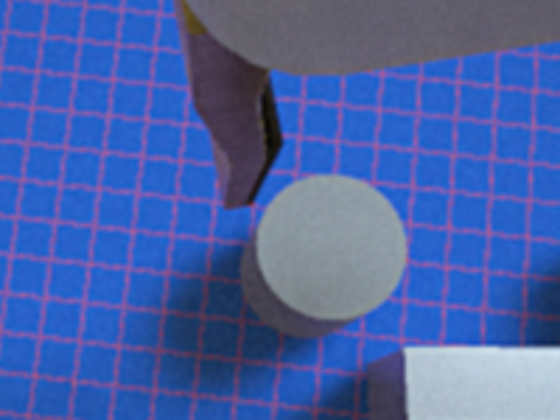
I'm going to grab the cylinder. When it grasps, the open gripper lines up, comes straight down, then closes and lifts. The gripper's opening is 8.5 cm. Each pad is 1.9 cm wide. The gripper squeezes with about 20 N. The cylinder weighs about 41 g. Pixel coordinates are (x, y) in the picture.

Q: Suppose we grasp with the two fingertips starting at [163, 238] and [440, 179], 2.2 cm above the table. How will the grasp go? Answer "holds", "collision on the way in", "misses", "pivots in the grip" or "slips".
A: holds
